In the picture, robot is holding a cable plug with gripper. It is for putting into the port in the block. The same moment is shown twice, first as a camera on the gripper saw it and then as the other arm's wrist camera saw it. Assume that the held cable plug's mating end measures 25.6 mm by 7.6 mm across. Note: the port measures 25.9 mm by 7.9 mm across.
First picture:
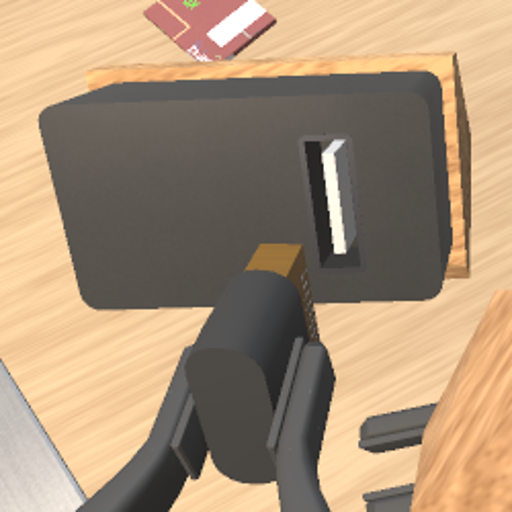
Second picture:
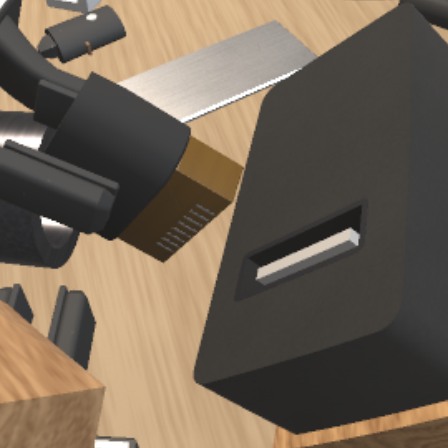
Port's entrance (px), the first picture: (333, 206)
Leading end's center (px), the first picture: (293, 300)
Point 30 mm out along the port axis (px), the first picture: (285, 272)
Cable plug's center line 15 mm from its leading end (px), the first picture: (266, 356)
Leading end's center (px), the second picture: (201, 218)
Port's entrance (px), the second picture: (297, 252)
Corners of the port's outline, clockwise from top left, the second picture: (247, 257), (362, 204), (358, 246), (238, 295)
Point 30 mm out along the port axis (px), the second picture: (152, 144)
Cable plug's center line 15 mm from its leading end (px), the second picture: (126, 175)
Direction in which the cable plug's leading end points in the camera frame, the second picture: [0.82, 0.50, 0.27]
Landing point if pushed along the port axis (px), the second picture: (243, 248)
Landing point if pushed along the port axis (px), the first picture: (308, 277)

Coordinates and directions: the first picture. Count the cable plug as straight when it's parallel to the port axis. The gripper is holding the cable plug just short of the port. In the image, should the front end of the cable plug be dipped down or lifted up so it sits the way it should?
down

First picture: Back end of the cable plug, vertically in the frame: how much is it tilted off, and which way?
11.8°, down

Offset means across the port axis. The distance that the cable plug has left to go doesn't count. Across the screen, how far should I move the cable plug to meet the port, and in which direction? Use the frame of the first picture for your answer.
6.1 mm to the right

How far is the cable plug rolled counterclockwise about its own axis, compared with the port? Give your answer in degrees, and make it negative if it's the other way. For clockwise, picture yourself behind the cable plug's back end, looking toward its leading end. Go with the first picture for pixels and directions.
-2.0

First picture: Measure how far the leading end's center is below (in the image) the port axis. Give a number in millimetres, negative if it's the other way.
+15.0

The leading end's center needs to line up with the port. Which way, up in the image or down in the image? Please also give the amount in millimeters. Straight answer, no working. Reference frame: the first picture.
15.0 mm up

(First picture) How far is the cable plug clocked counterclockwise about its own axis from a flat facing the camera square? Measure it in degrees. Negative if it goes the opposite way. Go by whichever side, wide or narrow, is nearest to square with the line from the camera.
+27.9
